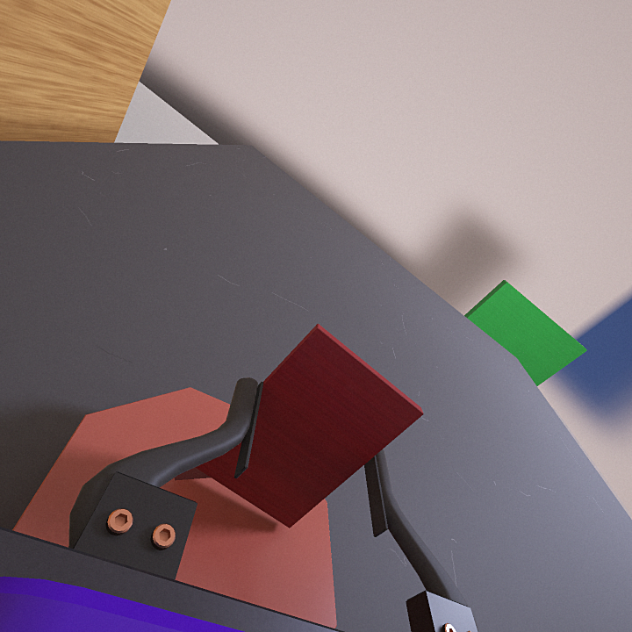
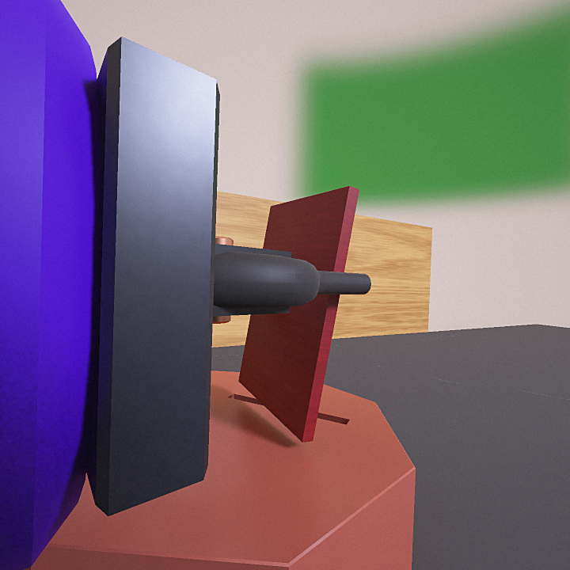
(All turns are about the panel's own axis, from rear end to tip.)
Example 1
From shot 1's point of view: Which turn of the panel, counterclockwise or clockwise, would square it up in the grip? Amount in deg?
8° counterclockwise

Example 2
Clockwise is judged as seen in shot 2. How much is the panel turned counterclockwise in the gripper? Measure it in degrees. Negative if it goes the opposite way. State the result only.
-8

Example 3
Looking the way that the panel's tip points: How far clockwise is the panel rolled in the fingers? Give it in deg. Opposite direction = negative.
8

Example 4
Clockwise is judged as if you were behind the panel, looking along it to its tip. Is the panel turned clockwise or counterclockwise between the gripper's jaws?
Clockwise
